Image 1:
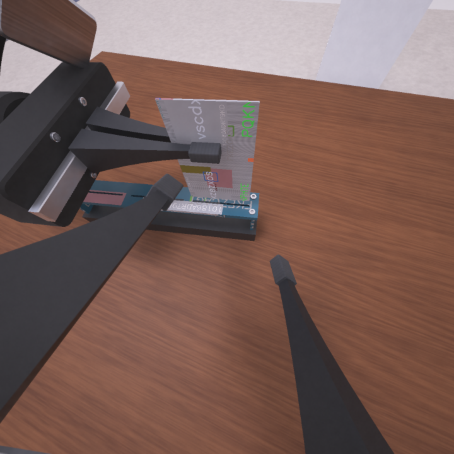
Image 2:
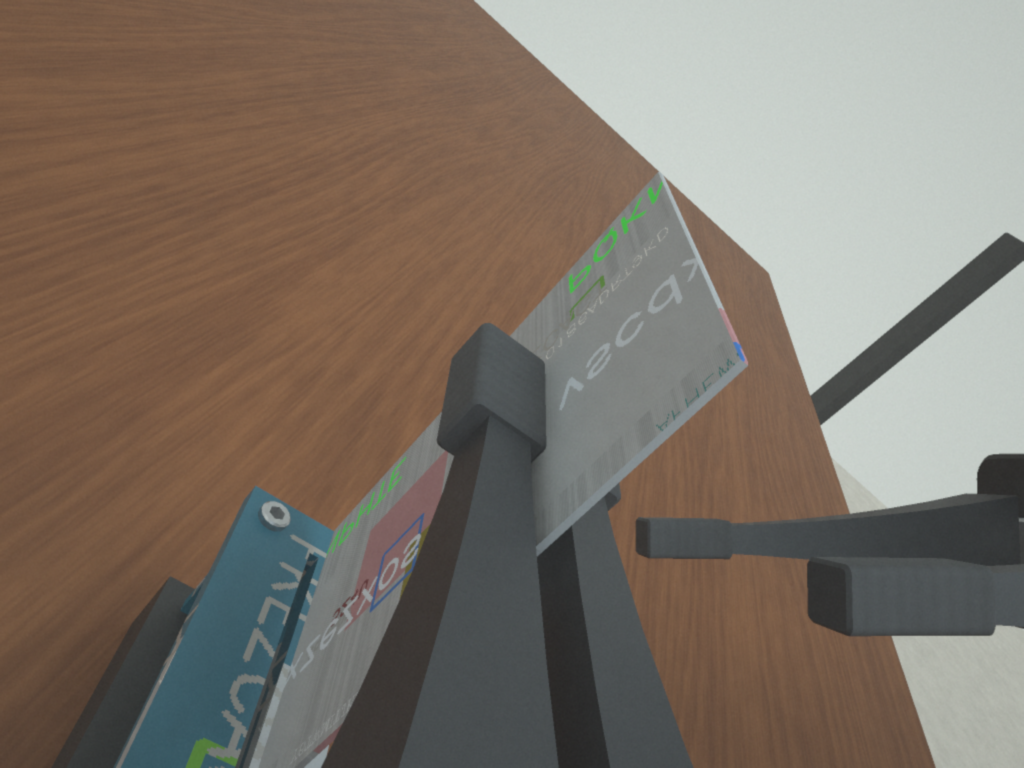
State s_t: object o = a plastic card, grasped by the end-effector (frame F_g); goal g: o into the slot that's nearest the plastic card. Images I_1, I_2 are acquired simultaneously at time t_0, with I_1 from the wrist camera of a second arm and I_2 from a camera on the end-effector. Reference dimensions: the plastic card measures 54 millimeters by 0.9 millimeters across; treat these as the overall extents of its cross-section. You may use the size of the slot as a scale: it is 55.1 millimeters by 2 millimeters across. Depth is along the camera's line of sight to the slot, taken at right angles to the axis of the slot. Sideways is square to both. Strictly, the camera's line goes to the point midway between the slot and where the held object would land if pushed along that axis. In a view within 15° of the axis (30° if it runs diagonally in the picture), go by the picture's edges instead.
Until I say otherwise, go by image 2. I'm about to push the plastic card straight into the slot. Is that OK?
Yes. It's lined up and straight, so slide it straight in.
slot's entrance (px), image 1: [220, 203]
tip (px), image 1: [220, 198]
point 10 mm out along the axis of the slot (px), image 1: [219, 197]
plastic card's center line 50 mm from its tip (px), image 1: [213, 155]
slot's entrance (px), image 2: [273, 674]
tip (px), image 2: [299, 648]
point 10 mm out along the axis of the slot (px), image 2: [306, 641]
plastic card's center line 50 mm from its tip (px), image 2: [495, 445]
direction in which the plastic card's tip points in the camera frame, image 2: [-0.62, 0.66, 0.42]
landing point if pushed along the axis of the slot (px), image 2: [273, 674]
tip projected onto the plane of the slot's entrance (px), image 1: [220, 203]
